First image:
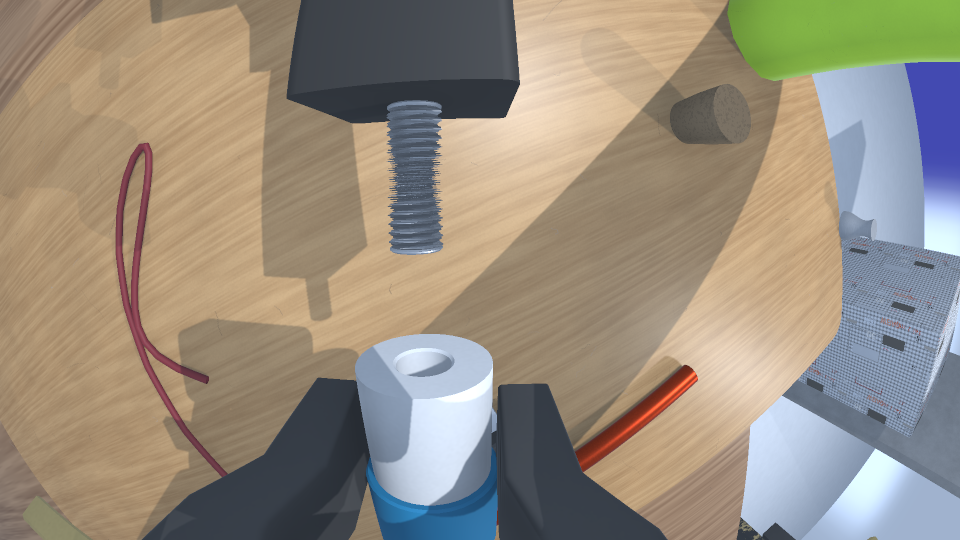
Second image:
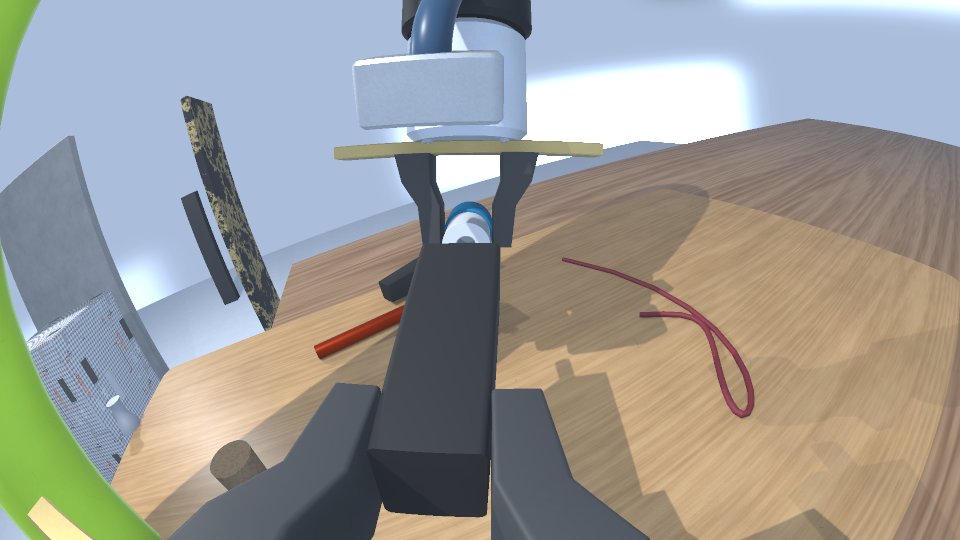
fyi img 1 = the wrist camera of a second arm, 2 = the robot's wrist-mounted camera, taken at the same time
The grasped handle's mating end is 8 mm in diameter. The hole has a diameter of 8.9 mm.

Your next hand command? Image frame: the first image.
It's lined up and straight, so slide it straight in.
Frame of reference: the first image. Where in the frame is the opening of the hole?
(423, 361)
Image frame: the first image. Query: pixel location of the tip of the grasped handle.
(416, 249)
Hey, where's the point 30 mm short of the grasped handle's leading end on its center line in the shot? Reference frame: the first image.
(415, 45)
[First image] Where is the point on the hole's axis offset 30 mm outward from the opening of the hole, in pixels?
(416, 164)
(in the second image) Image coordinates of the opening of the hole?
(466, 246)
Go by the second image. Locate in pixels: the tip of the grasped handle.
(464, 260)
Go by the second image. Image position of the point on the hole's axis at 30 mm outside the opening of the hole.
(461, 270)
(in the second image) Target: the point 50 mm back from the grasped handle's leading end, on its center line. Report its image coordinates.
(455, 320)
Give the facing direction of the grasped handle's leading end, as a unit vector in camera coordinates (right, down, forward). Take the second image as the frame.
[0.01, -0.36, 0.93]
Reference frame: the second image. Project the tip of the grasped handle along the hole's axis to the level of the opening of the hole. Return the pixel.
(466, 246)
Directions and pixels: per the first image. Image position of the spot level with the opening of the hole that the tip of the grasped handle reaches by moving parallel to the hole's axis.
(422, 360)
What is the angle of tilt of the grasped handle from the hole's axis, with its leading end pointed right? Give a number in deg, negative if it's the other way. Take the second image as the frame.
-0.1
